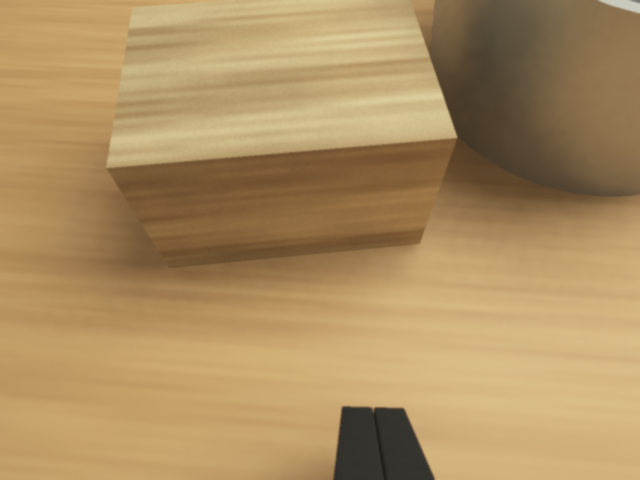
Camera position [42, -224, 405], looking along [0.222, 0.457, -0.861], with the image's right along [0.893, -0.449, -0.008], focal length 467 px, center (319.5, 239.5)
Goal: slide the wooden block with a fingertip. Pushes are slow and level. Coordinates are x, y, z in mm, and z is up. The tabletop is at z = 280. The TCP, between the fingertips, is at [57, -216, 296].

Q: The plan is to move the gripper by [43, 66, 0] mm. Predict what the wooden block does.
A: It slides, and turns counterclockwise by about 30° (seen from above).
